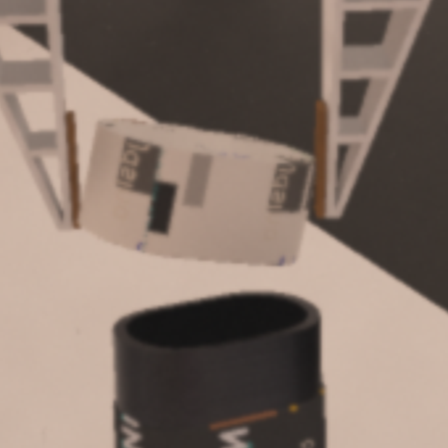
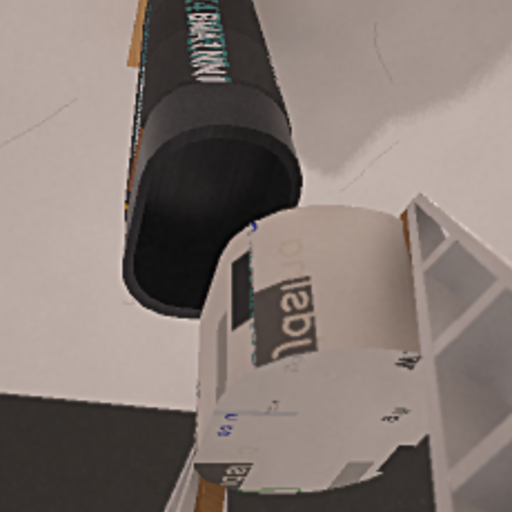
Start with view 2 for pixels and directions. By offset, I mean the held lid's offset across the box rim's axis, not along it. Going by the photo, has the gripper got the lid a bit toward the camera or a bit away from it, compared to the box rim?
A bit away from the camera, 7.0 mm.
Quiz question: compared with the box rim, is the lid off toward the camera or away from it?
Away from it
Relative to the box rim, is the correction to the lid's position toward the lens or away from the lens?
Toward the lens
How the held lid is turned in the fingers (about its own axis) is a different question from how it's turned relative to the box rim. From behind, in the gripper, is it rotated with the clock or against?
against
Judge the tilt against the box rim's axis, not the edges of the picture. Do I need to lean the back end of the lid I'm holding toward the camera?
Yes.
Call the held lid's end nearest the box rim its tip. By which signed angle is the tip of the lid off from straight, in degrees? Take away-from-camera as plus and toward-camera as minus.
-12.8°
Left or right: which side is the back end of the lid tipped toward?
Left
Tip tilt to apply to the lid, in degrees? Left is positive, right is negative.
+6.4°
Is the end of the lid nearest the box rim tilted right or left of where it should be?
right
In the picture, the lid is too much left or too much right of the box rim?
Too much right
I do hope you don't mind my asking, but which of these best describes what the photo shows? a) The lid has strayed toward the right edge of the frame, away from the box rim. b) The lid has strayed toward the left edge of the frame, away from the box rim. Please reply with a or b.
a
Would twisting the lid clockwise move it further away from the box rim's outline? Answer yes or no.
No
